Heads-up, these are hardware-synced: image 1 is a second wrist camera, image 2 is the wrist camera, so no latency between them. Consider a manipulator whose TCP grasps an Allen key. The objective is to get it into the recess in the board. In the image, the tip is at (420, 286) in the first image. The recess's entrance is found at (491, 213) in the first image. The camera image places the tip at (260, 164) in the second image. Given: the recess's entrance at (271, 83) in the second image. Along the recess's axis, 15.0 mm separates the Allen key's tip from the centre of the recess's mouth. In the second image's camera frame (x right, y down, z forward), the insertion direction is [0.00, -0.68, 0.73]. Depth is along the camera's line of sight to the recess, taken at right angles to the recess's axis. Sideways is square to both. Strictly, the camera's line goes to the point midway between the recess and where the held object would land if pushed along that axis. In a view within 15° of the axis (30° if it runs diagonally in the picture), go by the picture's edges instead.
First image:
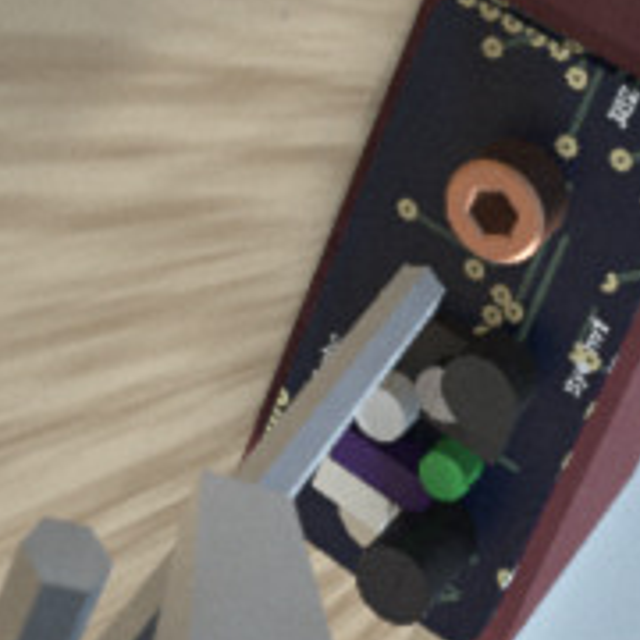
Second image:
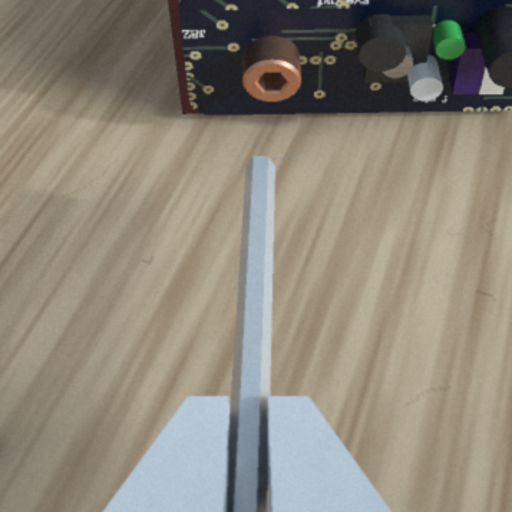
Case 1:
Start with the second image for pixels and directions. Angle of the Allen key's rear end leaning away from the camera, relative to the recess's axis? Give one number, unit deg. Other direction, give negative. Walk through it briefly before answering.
If it were straight, the Allen key would be seen about 50° from end-on
It's seen about 44° from end-on
Its rear end leans 50 - 44 = 6° closer to the camera, so its tip points farther from the camera
Final answer: -6
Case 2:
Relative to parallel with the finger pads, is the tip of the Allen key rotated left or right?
Right
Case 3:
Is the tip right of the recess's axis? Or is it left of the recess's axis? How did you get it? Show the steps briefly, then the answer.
Tip at (260, 164), recess at (271, 83)
Gap along the axis ≈ 15.0 mm
Pushed straight in, it lands at (260, 78)
Its miss has a component of 11.5 px left
Scale that way ≈ 7.46 px/mm
Offset = 11.5 / 7.46 = 1.5 mm
Final answer: Left
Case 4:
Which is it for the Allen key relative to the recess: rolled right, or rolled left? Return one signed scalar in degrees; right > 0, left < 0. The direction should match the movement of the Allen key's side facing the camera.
2
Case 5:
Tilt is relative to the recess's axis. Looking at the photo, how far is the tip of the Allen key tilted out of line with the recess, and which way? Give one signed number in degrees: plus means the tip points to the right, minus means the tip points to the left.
2°
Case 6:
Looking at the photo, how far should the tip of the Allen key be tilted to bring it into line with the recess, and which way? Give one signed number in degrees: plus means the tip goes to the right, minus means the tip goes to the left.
-2°
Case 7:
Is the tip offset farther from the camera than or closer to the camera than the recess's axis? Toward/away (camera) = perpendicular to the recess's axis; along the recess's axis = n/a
Closer
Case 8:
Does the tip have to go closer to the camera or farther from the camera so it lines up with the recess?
Farther
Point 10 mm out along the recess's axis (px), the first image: (432, 267)
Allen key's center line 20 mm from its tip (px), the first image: (302, 435)
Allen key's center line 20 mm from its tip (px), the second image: (254, 303)
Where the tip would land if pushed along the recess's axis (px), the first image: (510, 204)
